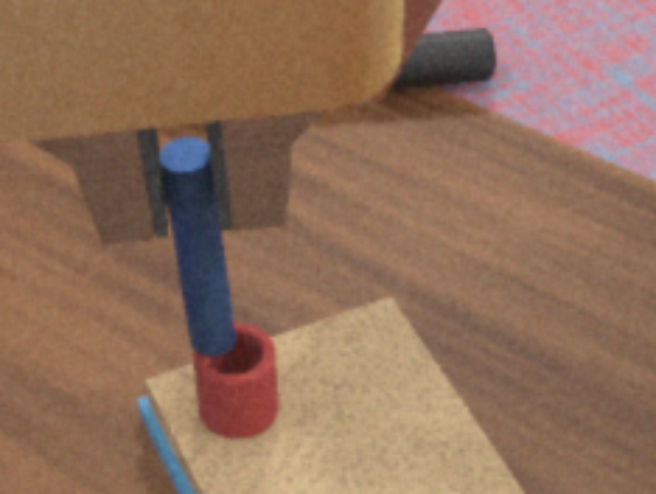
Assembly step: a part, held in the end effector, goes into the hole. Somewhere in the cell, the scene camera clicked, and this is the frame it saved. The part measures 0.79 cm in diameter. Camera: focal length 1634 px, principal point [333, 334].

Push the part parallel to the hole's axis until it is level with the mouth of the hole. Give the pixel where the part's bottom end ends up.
[213, 347]
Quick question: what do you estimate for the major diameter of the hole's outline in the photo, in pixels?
57
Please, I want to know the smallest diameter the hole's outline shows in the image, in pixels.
42
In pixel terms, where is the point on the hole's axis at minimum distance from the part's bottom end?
[233, 342]
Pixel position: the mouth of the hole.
[234, 351]
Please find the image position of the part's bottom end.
[212, 339]
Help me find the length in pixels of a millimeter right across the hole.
5.9
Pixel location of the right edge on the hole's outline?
[262, 348]
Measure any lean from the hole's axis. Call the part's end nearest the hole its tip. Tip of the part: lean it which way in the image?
Left
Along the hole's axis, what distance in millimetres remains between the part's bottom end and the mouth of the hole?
2.2 mm
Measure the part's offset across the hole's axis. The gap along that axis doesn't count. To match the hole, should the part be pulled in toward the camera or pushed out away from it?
Pulled in
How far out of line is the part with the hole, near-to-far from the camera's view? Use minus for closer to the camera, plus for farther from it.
+1.2 mm
